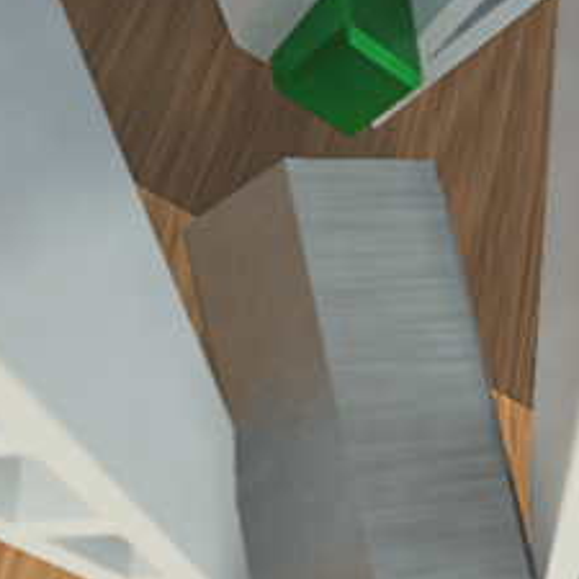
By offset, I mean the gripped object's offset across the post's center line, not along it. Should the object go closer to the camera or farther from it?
Closer
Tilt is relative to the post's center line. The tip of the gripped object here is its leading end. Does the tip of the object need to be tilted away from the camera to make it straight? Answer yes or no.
yes
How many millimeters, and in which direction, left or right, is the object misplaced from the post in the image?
5 mm, left
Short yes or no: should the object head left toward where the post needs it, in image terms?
No
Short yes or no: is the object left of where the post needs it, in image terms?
Yes
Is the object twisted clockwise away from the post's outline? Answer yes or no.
No
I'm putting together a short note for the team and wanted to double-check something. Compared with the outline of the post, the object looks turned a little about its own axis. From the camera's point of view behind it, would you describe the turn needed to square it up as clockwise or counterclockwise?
Clockwise
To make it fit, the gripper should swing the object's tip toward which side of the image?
Right
